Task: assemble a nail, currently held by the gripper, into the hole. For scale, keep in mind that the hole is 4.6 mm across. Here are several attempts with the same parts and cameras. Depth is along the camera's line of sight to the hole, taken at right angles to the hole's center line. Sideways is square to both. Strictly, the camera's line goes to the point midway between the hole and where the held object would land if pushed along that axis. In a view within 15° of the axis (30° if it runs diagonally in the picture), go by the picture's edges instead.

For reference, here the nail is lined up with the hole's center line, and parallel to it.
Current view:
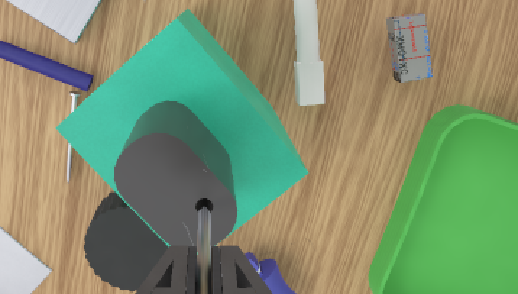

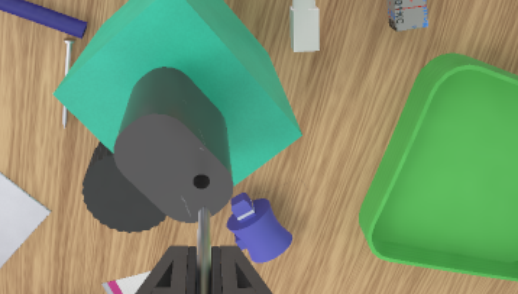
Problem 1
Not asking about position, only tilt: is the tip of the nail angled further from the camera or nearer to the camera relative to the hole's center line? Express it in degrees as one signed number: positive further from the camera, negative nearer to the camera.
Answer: 10
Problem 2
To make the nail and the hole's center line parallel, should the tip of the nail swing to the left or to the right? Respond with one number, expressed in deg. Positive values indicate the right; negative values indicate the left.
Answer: -1

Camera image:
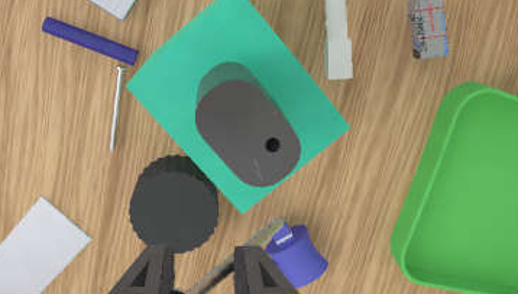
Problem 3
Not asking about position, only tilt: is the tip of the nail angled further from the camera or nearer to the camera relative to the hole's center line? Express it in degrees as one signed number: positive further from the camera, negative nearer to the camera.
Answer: 14
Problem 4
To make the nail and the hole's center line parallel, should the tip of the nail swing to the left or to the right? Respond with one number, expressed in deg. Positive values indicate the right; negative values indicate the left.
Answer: -26

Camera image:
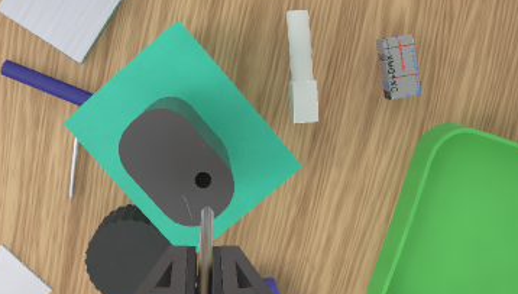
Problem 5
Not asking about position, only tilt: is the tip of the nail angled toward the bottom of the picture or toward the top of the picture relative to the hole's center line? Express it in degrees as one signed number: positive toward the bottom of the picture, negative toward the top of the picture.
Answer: -7
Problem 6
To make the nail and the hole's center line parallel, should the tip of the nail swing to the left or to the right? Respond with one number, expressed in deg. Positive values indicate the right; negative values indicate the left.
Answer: -1

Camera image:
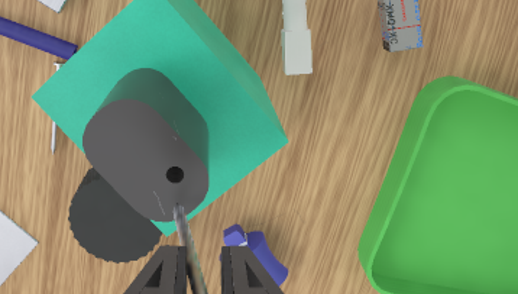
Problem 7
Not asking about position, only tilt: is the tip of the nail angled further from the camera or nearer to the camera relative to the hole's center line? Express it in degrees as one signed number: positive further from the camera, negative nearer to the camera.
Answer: 2
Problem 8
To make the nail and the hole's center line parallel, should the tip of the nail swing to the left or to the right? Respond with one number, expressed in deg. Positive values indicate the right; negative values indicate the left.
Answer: 9

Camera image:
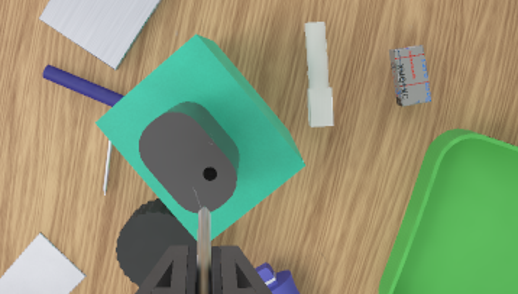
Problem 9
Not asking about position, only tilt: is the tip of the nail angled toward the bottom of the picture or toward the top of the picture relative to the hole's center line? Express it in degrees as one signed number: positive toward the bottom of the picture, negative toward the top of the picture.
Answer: -7
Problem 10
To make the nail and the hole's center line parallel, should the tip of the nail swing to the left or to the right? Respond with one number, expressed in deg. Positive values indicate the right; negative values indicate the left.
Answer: 5

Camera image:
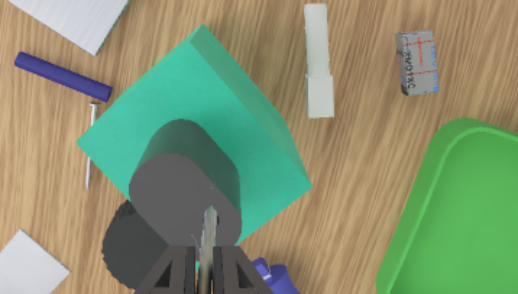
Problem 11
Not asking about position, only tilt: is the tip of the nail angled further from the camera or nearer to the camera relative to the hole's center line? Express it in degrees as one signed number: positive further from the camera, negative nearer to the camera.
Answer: 0
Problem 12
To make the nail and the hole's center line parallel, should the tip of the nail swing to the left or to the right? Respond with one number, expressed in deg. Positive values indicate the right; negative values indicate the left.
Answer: 0

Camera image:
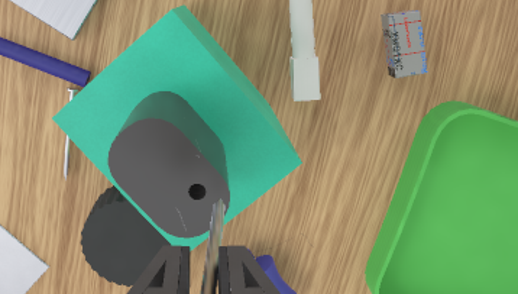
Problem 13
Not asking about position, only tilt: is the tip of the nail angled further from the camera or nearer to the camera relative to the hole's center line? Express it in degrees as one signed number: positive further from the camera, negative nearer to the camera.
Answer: -5
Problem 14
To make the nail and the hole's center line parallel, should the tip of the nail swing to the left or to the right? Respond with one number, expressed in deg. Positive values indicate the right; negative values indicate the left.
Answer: -5
